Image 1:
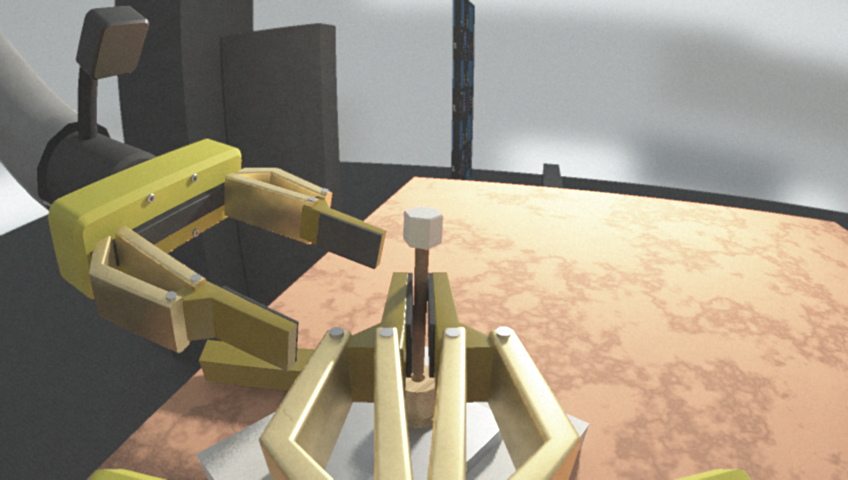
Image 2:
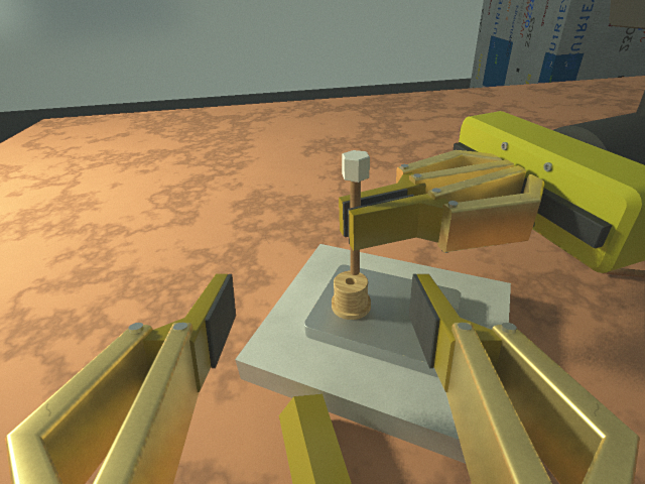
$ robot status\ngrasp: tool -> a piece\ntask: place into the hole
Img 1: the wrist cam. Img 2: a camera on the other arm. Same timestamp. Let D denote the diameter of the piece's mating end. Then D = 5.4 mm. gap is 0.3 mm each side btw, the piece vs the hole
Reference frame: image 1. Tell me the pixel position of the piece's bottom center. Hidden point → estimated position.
(417, 371)

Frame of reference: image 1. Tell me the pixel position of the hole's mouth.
(417, 377)

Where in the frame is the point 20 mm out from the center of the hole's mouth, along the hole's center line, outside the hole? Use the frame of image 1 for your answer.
(417, 341)

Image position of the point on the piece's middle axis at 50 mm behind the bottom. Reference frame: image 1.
(421, 268)

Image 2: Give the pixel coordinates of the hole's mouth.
(350, 281)

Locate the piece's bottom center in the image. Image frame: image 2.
(354, 272)

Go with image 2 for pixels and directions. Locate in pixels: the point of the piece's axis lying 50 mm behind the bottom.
(355, 196)

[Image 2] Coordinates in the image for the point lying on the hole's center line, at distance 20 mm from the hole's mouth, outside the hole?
(350, 254)

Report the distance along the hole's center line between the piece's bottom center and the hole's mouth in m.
0.0058 m

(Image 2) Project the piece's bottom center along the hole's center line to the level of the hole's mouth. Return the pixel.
(355, 280)

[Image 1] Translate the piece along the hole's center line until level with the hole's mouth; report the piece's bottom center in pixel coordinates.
(417, 381)

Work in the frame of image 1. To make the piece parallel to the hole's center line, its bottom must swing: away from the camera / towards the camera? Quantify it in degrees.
towards, 1 deg

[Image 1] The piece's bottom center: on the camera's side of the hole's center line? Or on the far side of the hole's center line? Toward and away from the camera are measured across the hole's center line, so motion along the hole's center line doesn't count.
camera's side

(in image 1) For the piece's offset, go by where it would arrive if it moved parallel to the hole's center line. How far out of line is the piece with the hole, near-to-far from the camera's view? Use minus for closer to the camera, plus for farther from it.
-2.8 mm

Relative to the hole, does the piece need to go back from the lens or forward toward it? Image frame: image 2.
Forward toward the lens, 1.1 mm.

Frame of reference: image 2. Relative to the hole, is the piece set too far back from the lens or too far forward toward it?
Too far back from the lens, 1.1 mm.

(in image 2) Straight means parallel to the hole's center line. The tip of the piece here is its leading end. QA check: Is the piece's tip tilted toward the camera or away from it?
The tip is tilted 2° toward the camera.

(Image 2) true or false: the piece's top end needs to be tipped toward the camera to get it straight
true
